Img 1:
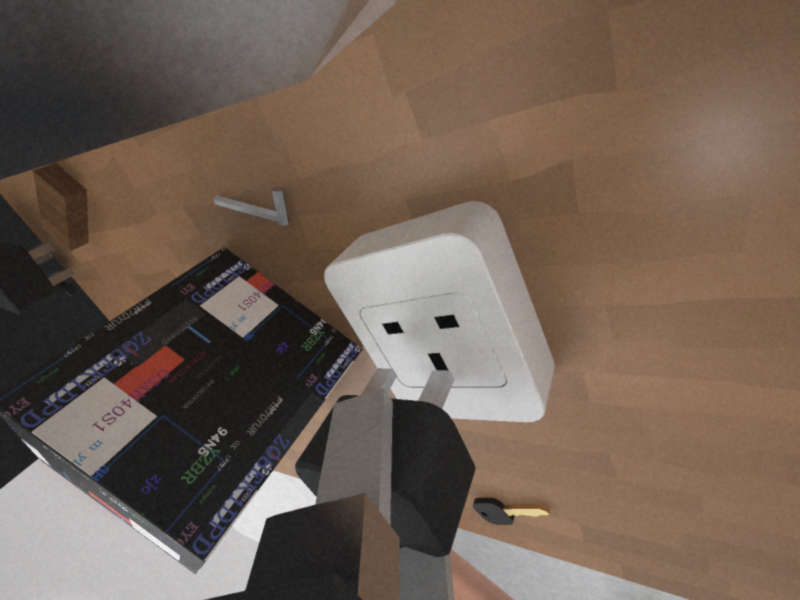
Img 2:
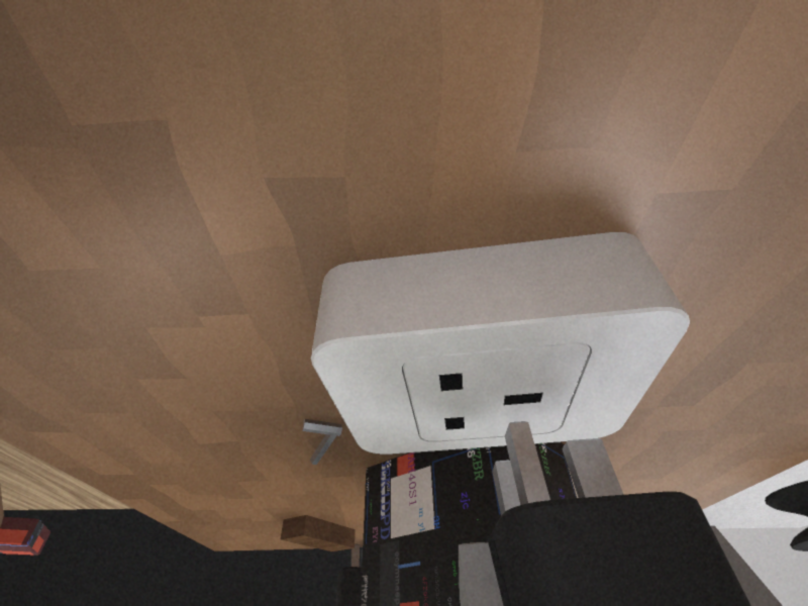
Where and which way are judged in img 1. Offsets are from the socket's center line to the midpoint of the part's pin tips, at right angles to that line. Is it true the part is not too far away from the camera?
No

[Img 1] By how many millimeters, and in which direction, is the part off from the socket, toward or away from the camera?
10.3 mm away from the camera

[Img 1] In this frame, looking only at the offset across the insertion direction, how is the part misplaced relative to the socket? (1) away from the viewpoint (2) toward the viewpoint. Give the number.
1

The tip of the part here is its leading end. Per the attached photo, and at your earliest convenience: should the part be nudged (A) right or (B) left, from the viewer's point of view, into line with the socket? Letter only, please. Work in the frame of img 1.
B

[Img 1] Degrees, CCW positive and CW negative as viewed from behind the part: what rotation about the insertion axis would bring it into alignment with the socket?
5°

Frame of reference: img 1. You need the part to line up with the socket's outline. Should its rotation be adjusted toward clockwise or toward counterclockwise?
It should be adjusted toward counterclockwise.
